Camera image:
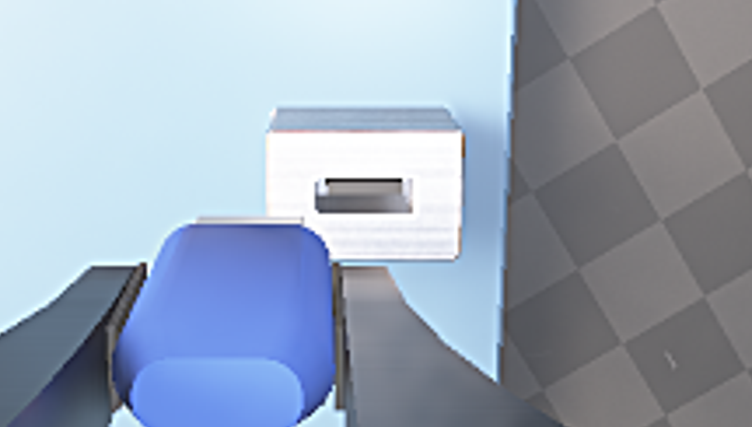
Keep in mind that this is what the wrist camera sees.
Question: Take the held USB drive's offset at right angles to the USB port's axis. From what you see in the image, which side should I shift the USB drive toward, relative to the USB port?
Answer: The right

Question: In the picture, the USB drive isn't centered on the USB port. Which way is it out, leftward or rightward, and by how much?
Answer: Leftward, 13.3 mm
